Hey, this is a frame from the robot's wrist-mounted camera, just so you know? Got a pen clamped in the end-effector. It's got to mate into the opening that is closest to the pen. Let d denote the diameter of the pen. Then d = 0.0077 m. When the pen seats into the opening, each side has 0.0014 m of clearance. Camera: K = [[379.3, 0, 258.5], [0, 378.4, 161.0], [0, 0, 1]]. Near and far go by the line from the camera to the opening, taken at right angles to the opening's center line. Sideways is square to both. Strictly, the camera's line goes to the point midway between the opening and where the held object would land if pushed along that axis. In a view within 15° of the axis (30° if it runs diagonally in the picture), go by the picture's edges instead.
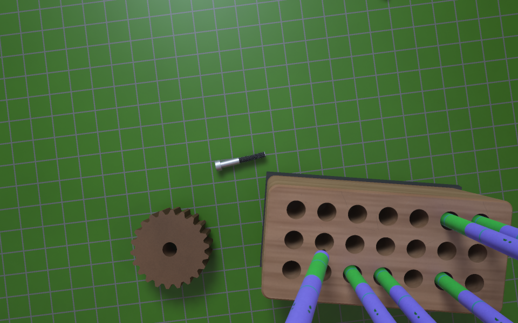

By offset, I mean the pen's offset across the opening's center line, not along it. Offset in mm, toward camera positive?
-3.2 mm

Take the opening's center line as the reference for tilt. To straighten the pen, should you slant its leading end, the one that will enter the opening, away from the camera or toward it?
toward

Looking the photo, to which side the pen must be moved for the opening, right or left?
Right

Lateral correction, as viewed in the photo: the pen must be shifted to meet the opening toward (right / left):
Right

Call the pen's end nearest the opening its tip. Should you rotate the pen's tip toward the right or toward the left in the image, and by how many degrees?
Toward the left, 11.9°

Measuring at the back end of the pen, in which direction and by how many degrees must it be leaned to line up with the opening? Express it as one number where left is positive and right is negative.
-11.9°

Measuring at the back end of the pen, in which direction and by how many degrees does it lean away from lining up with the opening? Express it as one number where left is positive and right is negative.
+11.9°
